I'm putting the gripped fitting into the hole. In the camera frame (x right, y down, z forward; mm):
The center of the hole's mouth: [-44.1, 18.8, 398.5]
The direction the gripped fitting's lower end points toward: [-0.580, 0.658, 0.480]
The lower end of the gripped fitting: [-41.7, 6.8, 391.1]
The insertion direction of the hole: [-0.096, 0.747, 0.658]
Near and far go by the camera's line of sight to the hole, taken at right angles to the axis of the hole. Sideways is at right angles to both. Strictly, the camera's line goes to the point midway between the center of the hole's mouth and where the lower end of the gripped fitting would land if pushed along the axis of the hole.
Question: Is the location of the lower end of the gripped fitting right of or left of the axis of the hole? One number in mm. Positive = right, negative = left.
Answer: 1

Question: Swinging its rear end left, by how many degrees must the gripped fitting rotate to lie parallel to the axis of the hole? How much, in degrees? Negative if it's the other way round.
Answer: 30

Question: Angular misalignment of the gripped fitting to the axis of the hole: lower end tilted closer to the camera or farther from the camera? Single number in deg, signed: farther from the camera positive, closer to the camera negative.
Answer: -3

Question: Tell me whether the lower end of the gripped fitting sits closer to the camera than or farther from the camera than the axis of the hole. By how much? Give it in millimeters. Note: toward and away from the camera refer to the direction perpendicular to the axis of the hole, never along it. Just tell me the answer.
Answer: farther, 2 mm
